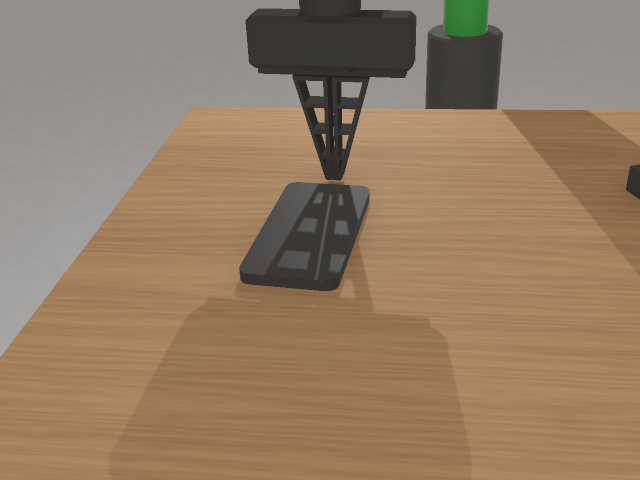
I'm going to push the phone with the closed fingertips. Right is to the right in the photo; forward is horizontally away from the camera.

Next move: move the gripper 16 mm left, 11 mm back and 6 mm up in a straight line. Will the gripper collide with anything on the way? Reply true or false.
false
